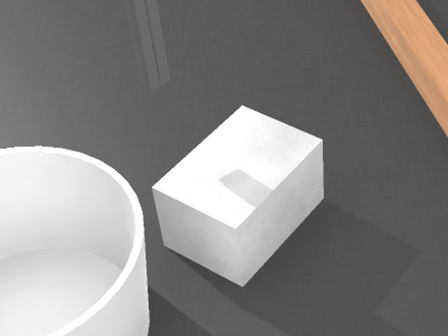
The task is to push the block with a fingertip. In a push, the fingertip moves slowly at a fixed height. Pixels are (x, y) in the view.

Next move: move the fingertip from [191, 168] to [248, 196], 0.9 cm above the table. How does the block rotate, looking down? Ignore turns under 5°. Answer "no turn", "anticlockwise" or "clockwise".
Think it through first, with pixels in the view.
In the view, it goes mostly right.
The center of mass is at [242, 193]. Projected to the push's height, it's at [244, 210].
The push's line passes above the center of mass.
Pushing right, above the center of mass, turns it clockwise.
Answer: clockwise
